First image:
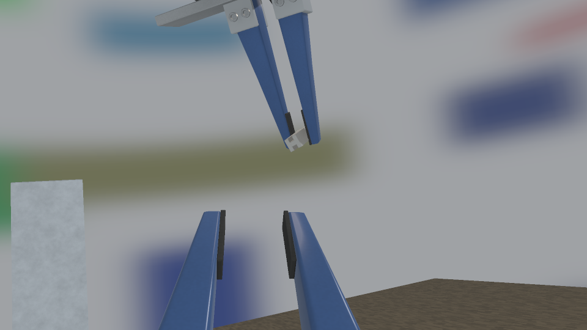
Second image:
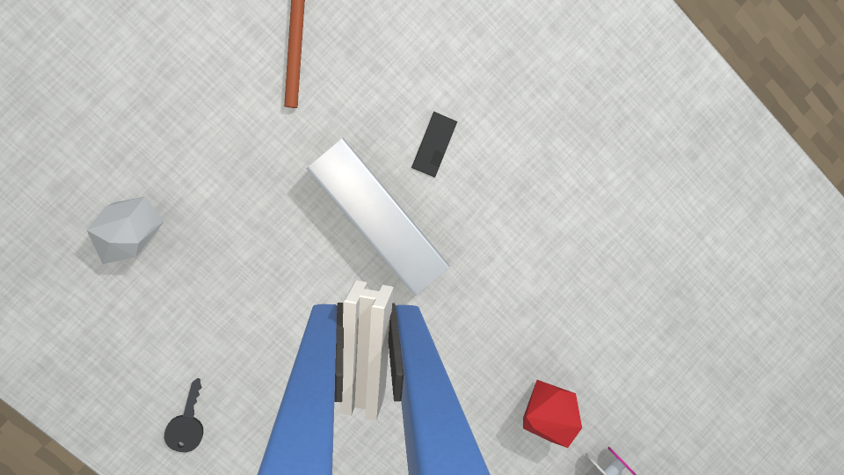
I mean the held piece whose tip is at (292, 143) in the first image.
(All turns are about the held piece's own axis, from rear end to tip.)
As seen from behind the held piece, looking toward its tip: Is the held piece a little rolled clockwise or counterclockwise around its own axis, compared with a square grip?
Clockwise
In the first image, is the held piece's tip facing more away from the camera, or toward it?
Toward
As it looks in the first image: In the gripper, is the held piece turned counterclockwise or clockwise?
Counterclockwise
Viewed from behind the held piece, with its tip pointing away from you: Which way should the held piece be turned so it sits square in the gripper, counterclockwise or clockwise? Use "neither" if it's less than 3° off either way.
Counterclockwise
